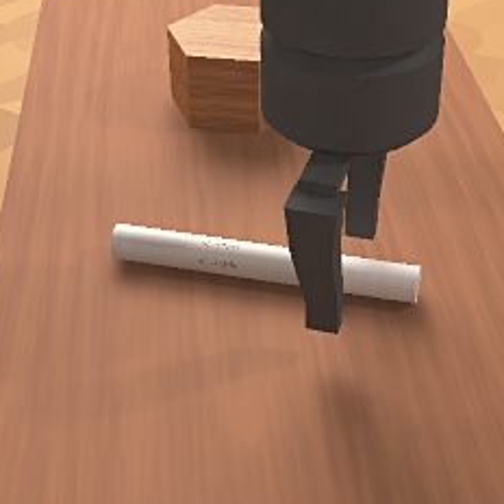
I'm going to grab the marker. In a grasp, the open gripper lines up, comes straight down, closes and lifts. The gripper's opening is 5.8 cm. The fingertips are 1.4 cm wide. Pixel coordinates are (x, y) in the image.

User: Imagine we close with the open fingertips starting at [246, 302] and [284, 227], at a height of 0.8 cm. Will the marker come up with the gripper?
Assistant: Yes
